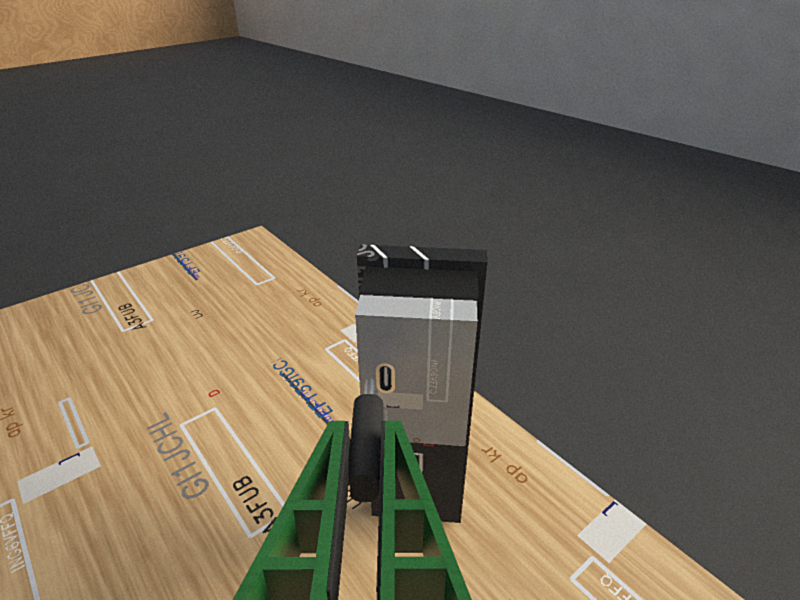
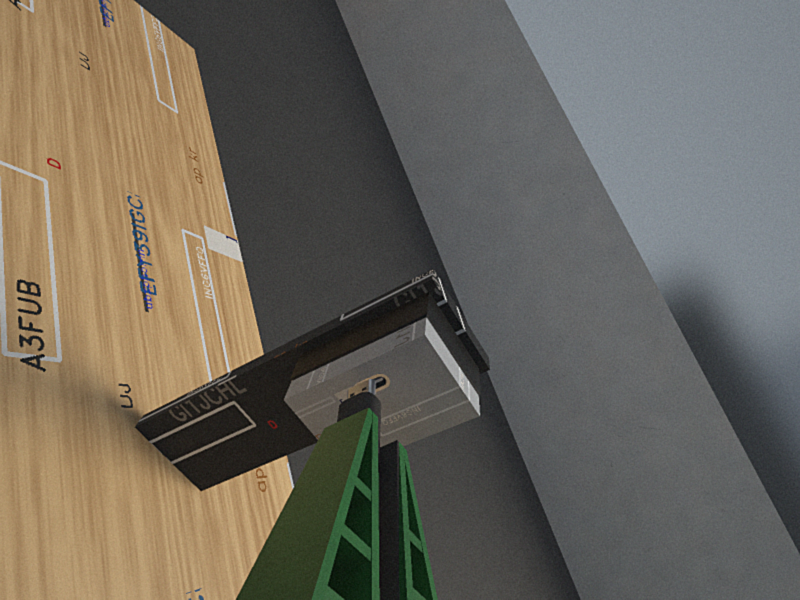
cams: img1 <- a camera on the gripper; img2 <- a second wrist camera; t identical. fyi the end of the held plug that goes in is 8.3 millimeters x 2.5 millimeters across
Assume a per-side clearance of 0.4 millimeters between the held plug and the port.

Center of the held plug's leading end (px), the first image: [370, 389]
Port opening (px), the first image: [385, 378]
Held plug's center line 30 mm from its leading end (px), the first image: [364, 483]
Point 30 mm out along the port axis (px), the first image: [370, 471]
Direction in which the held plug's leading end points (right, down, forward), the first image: [0.00, -0.54, 0.84]
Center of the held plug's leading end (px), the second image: [361, 386]
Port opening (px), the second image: [371, 385]
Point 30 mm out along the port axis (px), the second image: [354, 468]
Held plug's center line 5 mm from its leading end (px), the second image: [360, 399]
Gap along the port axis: 4.5 mm
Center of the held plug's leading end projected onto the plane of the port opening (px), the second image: [364, 375]
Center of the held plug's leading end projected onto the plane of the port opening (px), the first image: [372, 378]
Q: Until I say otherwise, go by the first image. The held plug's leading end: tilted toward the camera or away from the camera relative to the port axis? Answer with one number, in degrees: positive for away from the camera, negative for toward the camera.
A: 3
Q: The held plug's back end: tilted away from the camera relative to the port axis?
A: No
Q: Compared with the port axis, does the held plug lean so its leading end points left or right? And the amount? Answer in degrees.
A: Left, 5°
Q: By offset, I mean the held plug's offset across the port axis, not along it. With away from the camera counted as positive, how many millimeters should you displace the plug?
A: -0.7 mm
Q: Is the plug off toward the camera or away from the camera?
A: away from the camera
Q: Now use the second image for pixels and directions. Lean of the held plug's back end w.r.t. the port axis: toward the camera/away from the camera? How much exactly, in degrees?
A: Away, 2°
